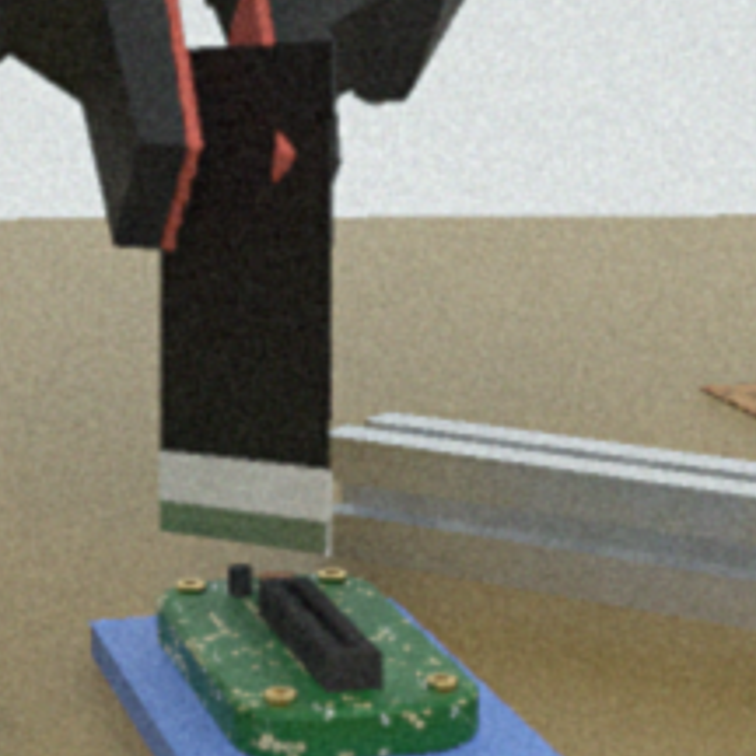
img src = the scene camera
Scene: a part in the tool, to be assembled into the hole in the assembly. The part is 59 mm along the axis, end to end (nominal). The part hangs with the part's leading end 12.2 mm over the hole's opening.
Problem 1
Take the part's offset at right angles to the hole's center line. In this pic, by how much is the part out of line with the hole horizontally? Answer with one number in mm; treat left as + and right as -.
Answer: +9.1 mm
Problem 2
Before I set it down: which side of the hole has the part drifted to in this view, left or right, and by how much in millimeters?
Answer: Left, 9.1 millimeters
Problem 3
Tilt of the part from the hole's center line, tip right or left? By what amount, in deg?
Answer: Left, 0.8 deg
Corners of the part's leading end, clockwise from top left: (161, 531), (166, 530), (328, 554), (323, 555)
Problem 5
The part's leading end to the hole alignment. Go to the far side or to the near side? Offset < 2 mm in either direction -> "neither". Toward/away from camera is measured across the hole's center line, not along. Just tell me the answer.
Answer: Far side
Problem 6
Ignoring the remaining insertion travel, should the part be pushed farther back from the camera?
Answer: Yes.
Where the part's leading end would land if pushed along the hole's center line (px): (243, 639)
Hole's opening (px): (316, 612)
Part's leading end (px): (242, 542)
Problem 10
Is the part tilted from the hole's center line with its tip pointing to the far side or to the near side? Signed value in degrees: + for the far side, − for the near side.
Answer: -6.9
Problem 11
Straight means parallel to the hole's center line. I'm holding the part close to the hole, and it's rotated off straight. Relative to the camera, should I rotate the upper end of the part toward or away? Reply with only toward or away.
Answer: toward
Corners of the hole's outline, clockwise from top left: (282, 582), (293, 581), (354, 644), (342, 645)
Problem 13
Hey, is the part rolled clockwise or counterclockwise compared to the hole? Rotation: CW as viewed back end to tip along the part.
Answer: Counterclockwise
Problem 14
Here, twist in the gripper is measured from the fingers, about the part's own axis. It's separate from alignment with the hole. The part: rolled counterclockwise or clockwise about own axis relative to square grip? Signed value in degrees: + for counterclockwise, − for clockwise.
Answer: 29.5
